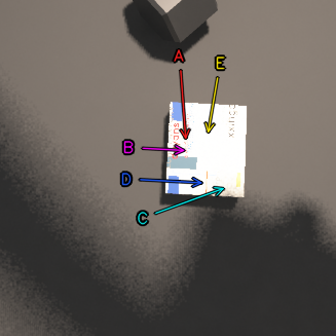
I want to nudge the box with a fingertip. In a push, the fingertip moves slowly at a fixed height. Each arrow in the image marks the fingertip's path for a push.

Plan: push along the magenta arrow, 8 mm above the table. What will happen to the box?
It slides along with almost no turn.
